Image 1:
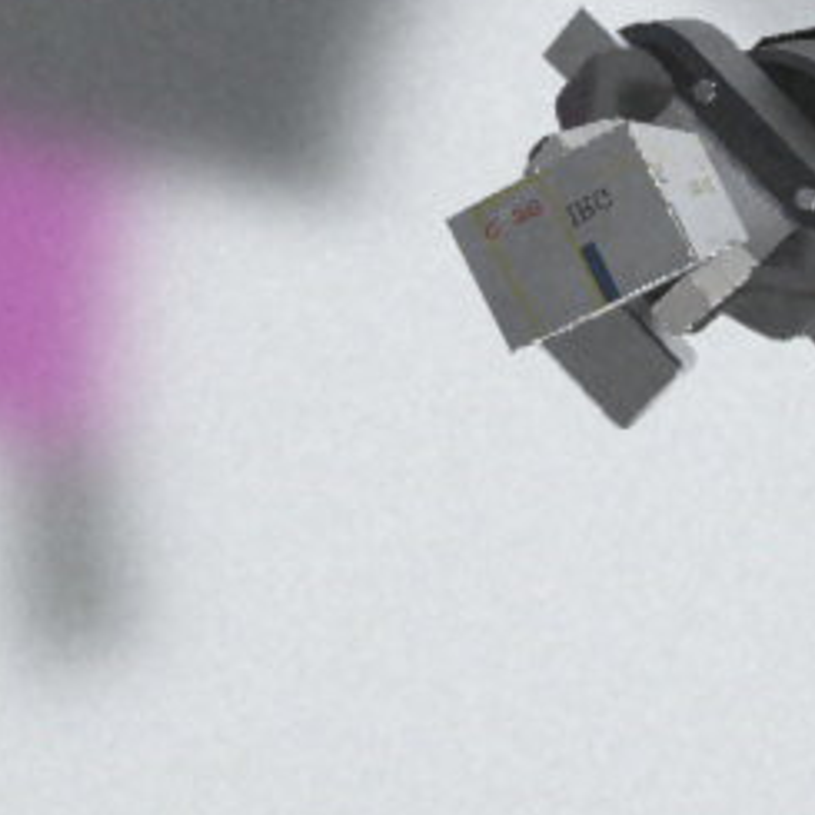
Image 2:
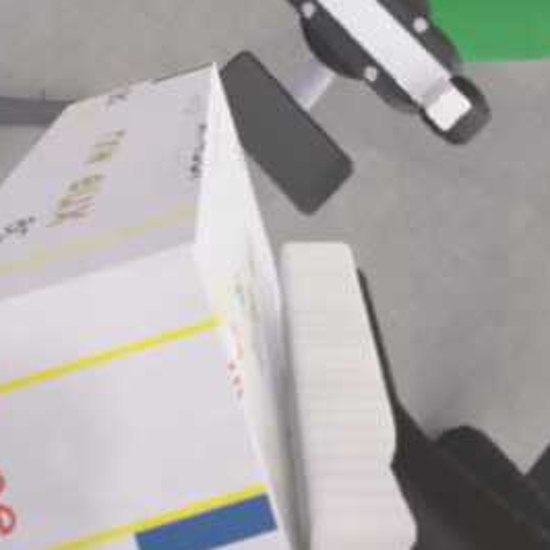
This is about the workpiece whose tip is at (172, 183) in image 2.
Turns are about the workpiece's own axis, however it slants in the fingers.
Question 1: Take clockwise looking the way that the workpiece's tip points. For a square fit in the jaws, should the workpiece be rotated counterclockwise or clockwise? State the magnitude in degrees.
clockwise, 17°
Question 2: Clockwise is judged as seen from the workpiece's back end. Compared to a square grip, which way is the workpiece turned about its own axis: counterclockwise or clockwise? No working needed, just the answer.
counterclockwise
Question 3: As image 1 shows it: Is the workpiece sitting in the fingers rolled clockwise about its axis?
yes
